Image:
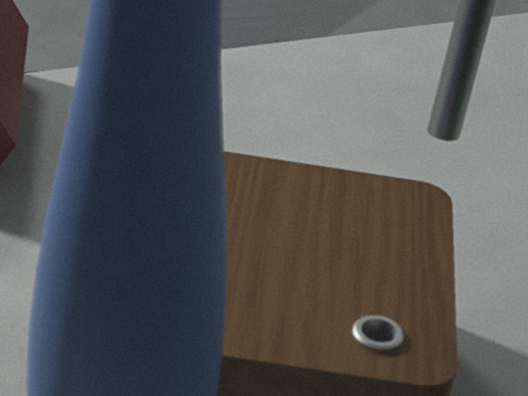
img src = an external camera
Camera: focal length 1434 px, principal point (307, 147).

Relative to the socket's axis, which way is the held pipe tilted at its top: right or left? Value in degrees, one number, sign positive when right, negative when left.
2

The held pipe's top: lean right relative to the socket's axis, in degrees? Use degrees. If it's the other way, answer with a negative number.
2

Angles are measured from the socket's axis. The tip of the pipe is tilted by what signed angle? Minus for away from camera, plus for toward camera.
+3°

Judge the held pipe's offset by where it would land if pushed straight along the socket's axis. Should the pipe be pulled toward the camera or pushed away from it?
pulled

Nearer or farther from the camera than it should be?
farther

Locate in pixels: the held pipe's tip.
(443, 132)

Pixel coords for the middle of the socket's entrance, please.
(378, 330)

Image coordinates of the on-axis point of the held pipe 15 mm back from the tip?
(461, 61)

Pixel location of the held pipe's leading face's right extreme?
(459, 136)

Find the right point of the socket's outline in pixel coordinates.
(396, 334)

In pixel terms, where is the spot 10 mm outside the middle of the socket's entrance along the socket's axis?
(387, 288)

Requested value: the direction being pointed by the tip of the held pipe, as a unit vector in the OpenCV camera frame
[-0.17, 0.85, 0.50]

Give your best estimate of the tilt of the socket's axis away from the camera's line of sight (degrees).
51

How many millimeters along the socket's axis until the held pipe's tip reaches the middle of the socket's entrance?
33 mm

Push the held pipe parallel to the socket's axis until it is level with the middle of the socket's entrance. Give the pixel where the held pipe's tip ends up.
(412, 271)

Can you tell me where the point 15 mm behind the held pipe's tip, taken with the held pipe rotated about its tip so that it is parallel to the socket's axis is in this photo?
(458, 62)

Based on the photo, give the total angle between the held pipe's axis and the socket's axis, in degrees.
3
